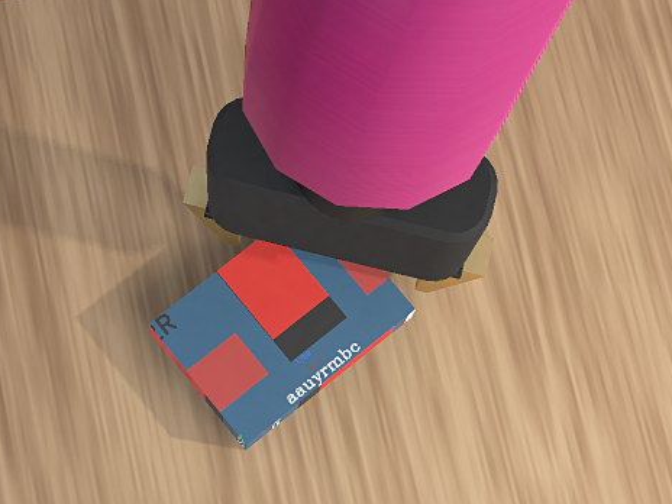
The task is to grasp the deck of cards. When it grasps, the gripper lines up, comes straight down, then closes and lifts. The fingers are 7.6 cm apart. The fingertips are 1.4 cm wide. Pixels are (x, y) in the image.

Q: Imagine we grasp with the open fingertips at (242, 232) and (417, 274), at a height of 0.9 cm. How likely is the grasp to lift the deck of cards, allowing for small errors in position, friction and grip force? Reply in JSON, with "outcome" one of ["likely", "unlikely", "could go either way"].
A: {"outcome": "unlikely"}
